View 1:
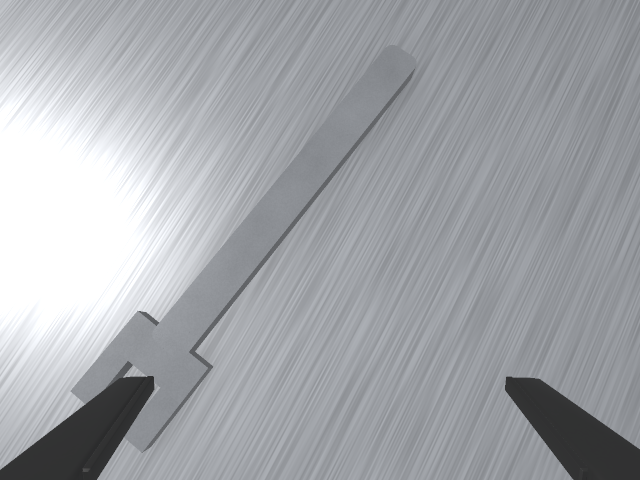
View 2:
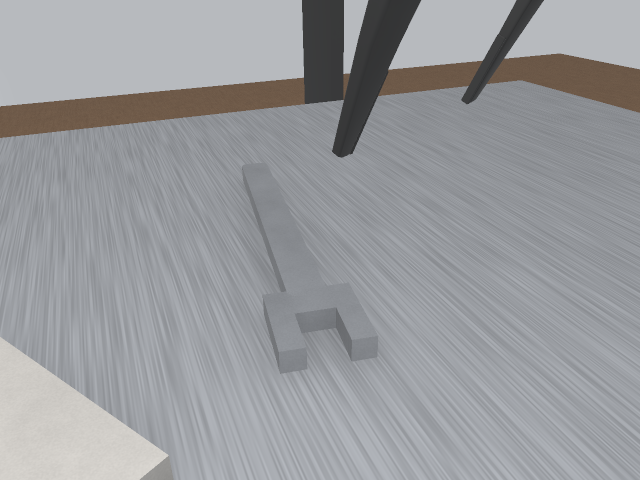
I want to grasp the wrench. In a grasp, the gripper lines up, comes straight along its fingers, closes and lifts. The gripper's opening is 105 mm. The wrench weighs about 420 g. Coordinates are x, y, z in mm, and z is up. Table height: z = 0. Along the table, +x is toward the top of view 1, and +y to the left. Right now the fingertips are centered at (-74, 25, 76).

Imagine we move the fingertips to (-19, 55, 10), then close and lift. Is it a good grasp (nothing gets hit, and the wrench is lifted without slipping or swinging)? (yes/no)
no

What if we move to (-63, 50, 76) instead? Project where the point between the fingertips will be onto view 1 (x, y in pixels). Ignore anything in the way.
(246, 344)

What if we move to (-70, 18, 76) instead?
(352, 366)

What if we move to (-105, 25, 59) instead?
(329, 477)

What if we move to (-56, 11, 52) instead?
(366, 322)
